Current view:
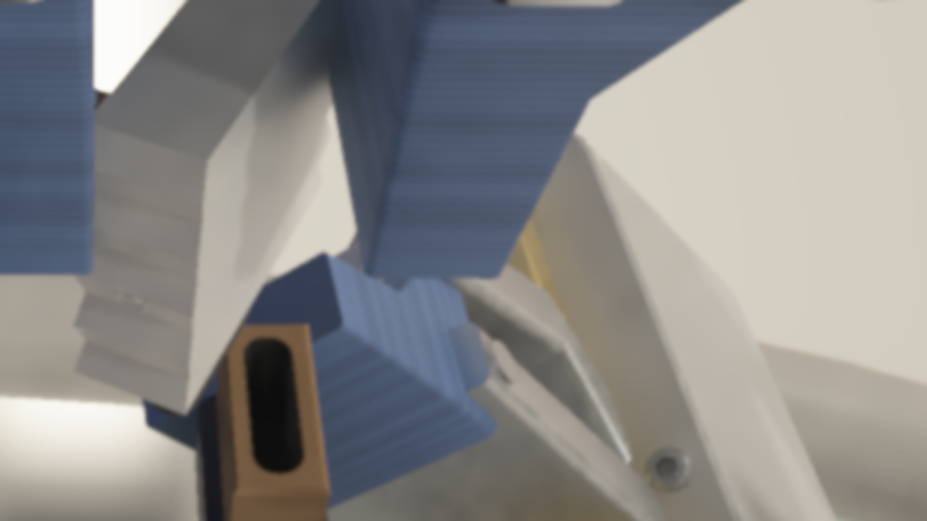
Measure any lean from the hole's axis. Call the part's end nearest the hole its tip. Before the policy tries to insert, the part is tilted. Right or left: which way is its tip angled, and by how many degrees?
Left, 1.8 degrees
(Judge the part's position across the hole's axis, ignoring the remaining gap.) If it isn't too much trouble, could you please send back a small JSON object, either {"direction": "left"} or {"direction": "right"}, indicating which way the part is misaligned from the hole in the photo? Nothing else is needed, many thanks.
{"direction": "left"}
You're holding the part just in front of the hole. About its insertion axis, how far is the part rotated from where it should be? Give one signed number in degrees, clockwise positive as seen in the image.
+26.5°
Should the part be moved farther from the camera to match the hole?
Yes
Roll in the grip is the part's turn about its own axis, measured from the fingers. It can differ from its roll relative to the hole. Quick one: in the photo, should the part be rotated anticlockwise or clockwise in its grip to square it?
It should be rotated anticlockwise in its grip.
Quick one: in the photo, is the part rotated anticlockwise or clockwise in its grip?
It's rotated clockwise in its grip.
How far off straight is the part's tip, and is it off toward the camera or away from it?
2.5°, toward the camera
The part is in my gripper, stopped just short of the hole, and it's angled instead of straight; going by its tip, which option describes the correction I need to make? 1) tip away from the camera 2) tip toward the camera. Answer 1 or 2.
1
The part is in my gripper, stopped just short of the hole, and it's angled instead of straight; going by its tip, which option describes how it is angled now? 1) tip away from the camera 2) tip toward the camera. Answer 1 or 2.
2
